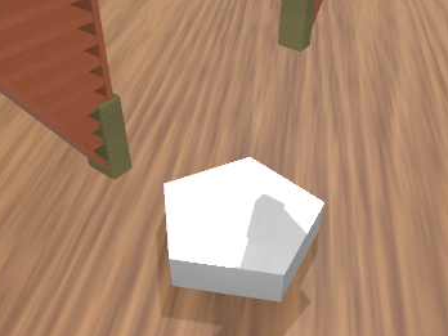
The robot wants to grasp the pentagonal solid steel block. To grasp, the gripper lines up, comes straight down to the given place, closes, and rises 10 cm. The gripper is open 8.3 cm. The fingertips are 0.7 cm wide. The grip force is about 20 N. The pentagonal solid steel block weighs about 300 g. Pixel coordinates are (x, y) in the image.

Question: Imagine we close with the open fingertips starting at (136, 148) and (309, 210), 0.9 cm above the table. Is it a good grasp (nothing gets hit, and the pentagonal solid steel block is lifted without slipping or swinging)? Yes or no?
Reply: No
